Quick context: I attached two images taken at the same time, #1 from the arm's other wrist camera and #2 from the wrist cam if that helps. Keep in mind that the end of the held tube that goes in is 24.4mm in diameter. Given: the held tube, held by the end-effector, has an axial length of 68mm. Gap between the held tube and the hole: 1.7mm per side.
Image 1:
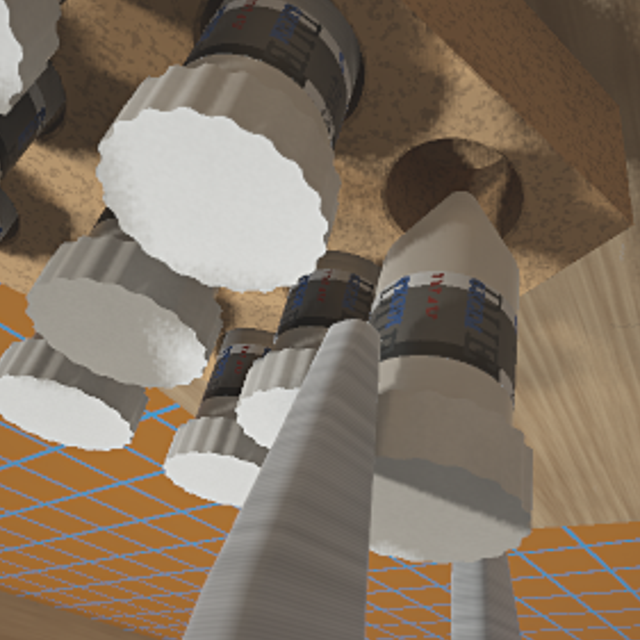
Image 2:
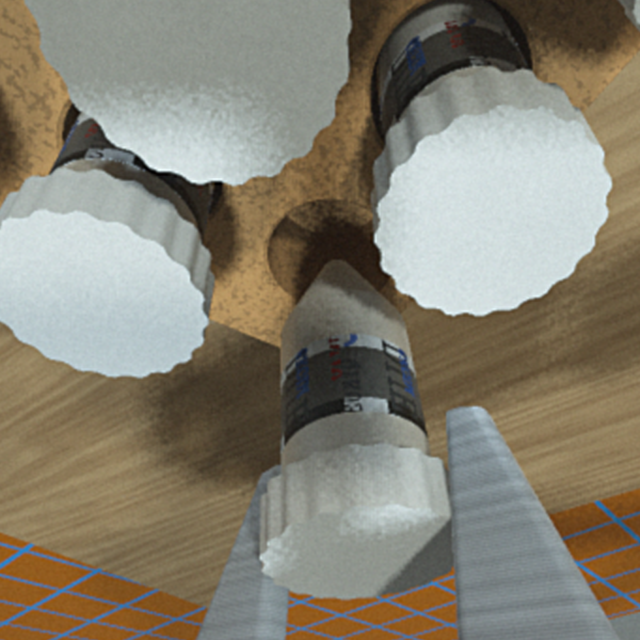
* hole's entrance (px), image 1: (453, 202)
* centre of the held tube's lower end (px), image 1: (461, 204)
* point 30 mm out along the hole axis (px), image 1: (439, 315)
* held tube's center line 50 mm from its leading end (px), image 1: (431, 408)
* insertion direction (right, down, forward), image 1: [0.10, -0.82, 0.57]
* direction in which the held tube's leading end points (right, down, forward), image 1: [0.12, -0.79, 0.60]
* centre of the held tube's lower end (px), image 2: (337, 271)
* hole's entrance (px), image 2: (332, 261)
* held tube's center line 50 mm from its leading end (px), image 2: (356, 458)
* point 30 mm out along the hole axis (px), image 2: (334, 363)
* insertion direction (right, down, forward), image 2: [-0.05, -0.81, 0.58]
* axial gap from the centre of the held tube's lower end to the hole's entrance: 1.2 mm
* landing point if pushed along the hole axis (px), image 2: (337, 267)
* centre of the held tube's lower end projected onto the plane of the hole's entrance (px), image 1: (462, 200)
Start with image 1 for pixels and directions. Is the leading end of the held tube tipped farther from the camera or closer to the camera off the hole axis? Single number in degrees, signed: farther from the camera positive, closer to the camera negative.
+3
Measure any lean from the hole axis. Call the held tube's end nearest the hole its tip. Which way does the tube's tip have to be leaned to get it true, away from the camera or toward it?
Toward
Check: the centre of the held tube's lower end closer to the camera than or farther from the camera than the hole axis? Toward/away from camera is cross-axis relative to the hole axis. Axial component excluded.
closer
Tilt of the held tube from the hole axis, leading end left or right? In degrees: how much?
right, 1°
